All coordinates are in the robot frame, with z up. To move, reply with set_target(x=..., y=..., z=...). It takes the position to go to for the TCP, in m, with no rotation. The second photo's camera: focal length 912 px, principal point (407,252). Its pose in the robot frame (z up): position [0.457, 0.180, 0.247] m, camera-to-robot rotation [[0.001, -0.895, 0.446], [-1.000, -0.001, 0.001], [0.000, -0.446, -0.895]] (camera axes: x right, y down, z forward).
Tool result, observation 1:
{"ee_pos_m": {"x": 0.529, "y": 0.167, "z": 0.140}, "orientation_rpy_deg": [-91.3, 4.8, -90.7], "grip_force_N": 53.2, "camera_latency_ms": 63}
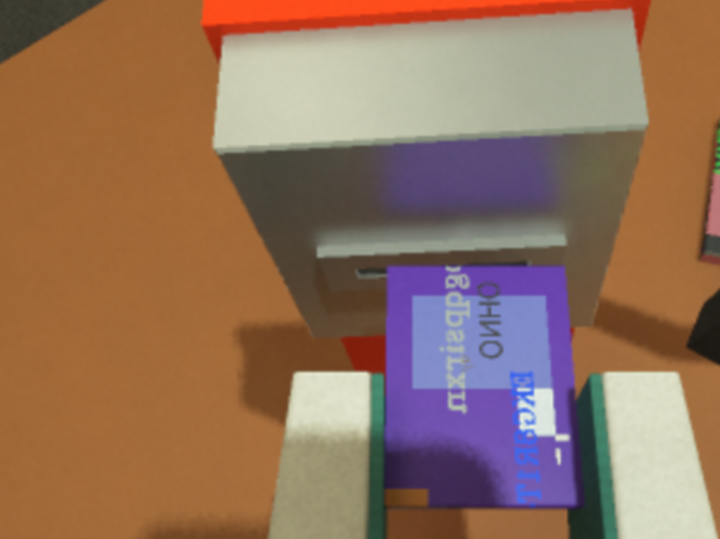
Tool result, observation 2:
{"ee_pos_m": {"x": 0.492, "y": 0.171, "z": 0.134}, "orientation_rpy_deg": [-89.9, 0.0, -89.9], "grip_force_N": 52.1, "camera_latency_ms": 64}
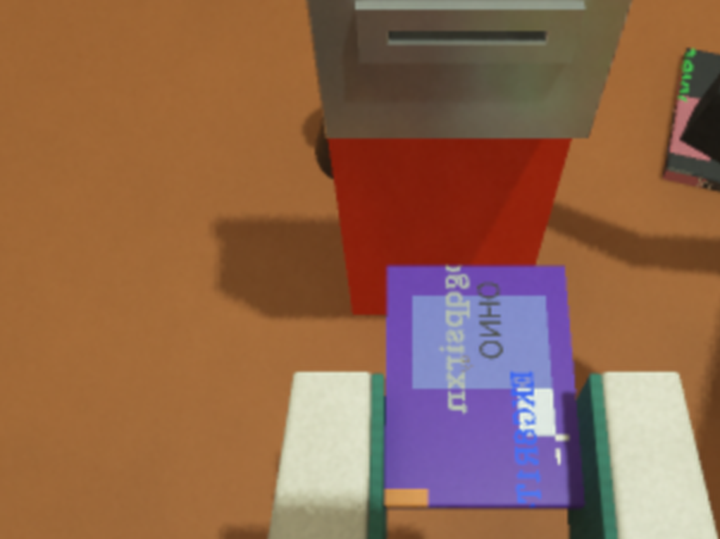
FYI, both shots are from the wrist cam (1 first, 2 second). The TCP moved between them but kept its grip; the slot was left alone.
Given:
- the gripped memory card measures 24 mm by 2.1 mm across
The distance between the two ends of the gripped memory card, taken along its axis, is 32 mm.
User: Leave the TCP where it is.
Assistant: set_target(x=0.492, y=0.171, z=0.134)
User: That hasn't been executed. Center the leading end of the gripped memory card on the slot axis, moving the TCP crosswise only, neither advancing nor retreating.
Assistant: set_target(x=0.492, y=0.171, z=0.134)
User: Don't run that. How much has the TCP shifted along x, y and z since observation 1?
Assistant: {"x": -0.037, "y": 0.004, "z": -0.006}
